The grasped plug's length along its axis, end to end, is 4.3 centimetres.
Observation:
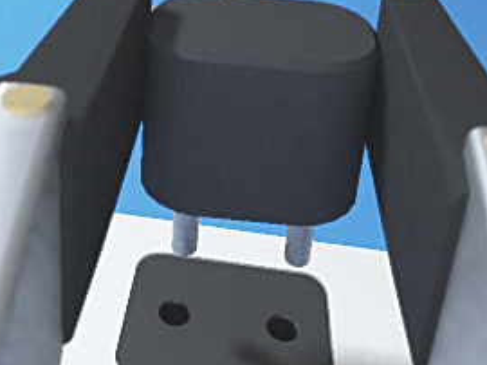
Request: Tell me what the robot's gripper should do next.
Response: Tilt the grasped plug's upper end 3 degrees to the right, pivoting on its tip. Move the grasped plug 1.0 mm toward the viewer. Then guide it straight in.

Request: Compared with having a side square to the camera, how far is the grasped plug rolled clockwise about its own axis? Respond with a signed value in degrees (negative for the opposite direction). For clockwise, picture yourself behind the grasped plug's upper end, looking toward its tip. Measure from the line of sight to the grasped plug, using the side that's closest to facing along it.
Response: -2

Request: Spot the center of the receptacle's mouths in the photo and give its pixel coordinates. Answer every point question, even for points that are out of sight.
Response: (229, 320)

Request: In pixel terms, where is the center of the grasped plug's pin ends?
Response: (240, 254)

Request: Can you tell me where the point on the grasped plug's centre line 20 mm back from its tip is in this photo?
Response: (250, 155)

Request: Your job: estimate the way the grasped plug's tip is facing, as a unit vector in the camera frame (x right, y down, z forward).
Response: [-0.08, 0.92, 0.39]

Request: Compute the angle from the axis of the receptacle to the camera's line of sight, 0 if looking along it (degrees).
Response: 44

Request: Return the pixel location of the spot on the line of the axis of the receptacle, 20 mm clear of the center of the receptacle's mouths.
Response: (245, 229)

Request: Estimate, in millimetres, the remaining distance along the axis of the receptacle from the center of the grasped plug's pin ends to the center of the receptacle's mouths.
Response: 13.7 mm

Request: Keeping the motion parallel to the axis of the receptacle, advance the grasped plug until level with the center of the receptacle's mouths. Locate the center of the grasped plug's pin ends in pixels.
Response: (229, 315)

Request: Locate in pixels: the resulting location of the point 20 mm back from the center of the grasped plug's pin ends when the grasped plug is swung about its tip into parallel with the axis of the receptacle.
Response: (257, 156)

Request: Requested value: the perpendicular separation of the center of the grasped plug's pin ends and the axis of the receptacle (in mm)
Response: 1.0
